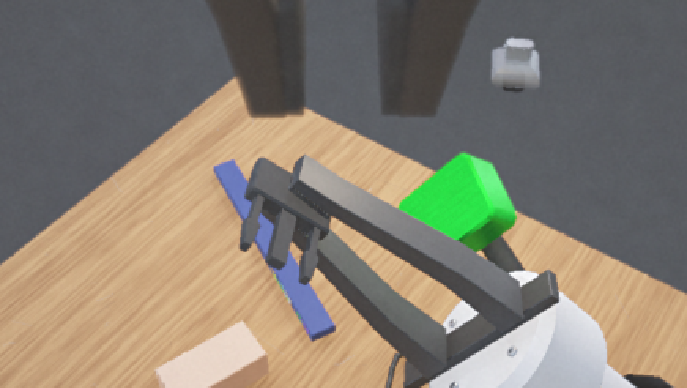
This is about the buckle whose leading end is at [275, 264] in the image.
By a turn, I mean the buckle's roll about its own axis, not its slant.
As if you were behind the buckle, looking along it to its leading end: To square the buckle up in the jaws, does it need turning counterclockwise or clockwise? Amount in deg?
8° counterclockwise
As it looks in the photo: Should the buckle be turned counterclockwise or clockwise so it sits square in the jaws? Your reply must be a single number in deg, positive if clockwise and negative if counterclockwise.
8
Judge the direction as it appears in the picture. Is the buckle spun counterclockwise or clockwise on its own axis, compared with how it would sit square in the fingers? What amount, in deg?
8° counterclockwise
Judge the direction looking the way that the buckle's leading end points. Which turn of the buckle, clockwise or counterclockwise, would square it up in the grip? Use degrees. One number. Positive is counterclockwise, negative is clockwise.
8
